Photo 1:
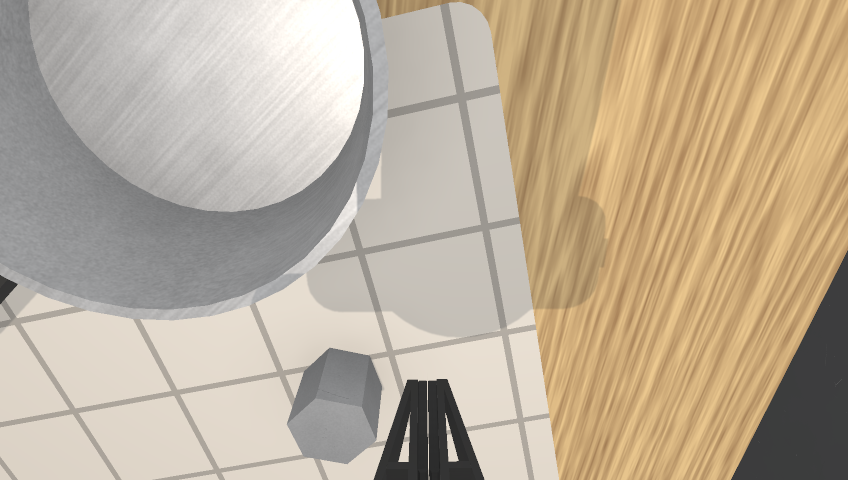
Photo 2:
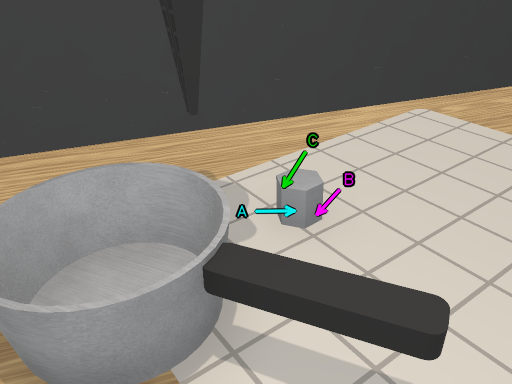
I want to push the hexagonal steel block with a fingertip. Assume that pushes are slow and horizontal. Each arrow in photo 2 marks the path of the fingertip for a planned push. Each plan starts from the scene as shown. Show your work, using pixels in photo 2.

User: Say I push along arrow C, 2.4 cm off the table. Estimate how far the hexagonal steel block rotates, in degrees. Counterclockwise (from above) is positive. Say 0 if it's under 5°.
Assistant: Center of mass: [299, 197]
Path: [305, 152] to [283, 186]
Looking along the push, its line passes 1.1 cm right of the center of mass.
Pushing on the right turns it counterclockwise.
Answer: 42

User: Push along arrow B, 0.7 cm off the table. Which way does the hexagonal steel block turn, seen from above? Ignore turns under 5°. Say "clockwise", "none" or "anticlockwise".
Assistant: Center of mass: [299, 197]
Path: [338, 190] to [317, 214]
Looking along the push, its line passes 1.6 cm left of the center of mass.
Pushing on the left turns it clockwise.
Answer: clockwise
